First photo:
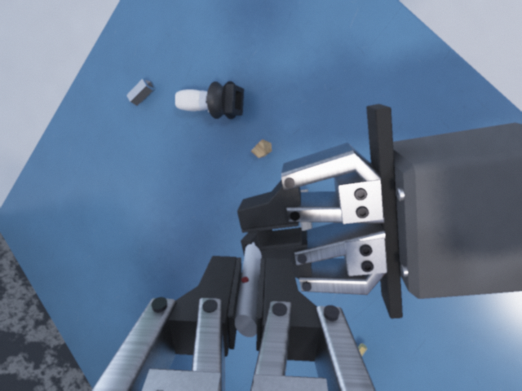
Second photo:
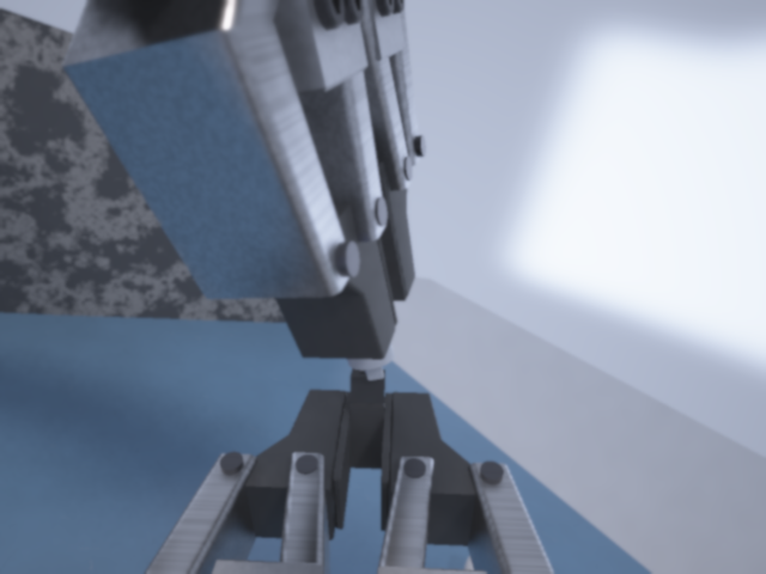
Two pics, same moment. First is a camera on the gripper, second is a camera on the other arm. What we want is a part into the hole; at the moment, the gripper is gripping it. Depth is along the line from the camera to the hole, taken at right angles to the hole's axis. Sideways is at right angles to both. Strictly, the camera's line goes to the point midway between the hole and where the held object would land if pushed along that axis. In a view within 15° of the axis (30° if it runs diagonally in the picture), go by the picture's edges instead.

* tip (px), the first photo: (254, 245)
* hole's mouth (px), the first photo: (247, 248)
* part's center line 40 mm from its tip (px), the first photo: (246, 325)
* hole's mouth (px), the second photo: (368, 373)
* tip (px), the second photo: (376, 378)
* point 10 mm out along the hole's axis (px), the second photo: (368, 332)
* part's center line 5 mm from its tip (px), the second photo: (371, 361)
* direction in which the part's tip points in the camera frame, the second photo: [0.18, 0.85, 0.50]
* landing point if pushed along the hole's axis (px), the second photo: (376, 380)
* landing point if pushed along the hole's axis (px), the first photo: (254, 244)

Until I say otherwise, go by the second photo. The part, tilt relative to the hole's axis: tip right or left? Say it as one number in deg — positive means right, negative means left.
11.8

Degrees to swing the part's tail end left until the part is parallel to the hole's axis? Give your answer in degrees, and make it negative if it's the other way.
-11.8

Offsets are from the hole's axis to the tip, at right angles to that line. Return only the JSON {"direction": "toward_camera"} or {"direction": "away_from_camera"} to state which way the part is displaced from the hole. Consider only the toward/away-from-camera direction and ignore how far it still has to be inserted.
{"direction": "toward_camera"}

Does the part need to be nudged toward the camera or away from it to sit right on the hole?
Away from it

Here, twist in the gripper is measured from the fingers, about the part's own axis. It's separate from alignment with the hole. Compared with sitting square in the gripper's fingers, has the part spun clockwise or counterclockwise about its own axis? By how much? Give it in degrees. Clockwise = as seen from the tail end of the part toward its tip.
Unclear from this view: probably between 2.0° counterclockwise and 33.0° counterclockwise. I'd look again from closer, or from another side.

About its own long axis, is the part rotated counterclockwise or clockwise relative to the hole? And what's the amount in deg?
Hard to tell from this view: probably between 4.0° clockwise and 27.0° counterclockwise. A closer look or another angle would help.

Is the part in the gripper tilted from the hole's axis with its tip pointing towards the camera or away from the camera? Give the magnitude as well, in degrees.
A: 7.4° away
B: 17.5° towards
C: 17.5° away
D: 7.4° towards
C

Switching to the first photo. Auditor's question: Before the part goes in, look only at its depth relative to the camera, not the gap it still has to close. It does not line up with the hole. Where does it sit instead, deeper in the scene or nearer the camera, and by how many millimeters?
Nearer the camera, 4.3 mm

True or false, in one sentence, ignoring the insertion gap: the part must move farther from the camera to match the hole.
True, it must move farther from the camera.

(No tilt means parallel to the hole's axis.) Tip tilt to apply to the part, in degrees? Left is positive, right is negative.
-20.4°
